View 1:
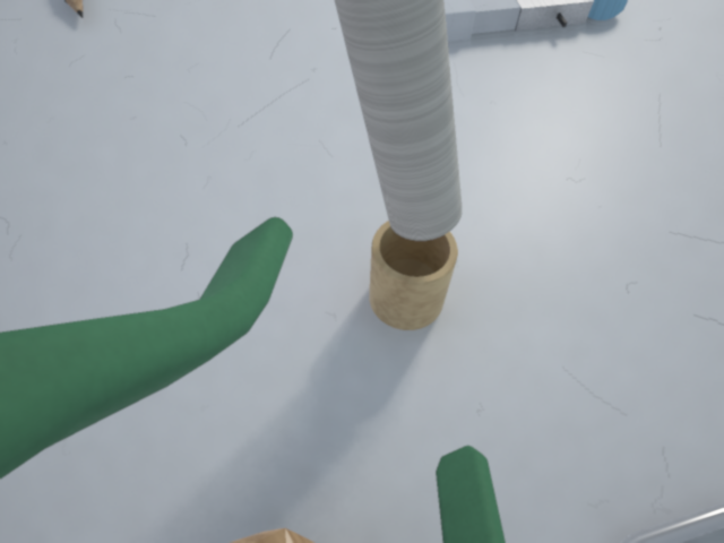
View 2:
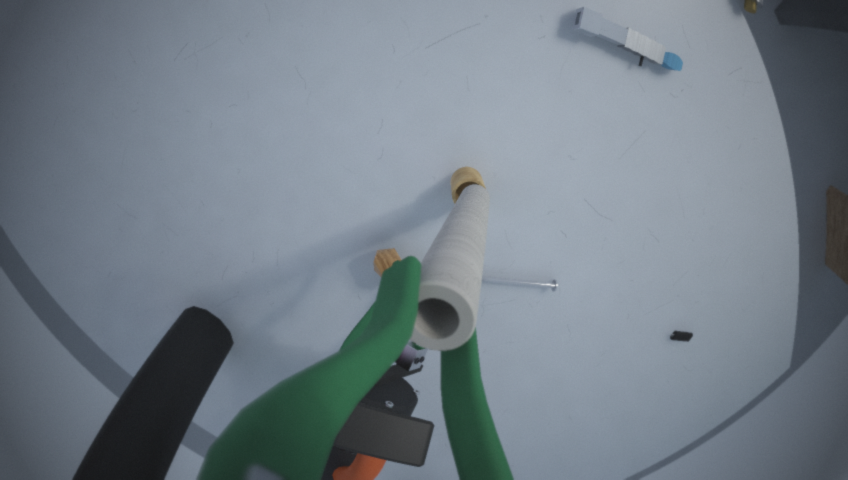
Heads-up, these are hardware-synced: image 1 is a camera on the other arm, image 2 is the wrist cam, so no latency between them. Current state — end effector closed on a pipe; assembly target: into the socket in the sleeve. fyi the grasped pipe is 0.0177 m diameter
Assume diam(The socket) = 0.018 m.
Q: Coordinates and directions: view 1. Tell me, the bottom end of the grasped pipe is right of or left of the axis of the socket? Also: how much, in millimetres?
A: 1.0 mm right

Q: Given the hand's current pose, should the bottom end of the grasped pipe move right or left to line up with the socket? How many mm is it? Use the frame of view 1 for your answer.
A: 1.0 mm left

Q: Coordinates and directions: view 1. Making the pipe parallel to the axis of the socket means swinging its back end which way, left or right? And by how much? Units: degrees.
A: 14° right

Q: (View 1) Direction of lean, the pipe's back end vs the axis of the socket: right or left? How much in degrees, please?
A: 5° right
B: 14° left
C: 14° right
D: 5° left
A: B

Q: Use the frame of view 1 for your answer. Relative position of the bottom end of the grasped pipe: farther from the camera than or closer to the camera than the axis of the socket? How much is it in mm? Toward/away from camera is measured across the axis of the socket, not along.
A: 2.6 mm farther

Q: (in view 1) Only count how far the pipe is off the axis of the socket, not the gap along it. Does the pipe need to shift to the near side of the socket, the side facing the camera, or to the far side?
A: near

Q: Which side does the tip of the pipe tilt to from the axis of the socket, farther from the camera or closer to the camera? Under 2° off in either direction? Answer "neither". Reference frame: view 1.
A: Closer
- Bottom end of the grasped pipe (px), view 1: (424, 212)
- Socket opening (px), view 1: (414, 247)
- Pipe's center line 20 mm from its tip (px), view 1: (413, 145)
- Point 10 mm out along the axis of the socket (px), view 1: (418, 222)
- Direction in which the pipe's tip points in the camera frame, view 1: [0.21, 0.62, 0.75]
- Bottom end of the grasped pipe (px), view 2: (475, 199)
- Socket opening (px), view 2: (469, 195)
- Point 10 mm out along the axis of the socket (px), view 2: (470, 201)
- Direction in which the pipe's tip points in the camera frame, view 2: [0.21, -0.31, 0.93]
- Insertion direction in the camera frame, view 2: [0.04, -0.48, 0.87]
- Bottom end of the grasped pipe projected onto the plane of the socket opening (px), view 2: (473, 192)
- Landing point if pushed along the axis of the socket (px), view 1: (420, 239)

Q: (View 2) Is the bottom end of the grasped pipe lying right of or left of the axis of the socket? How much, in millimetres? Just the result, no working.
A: 2.7 mm right

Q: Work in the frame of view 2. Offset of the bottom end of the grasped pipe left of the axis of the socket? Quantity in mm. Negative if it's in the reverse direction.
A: -2.7
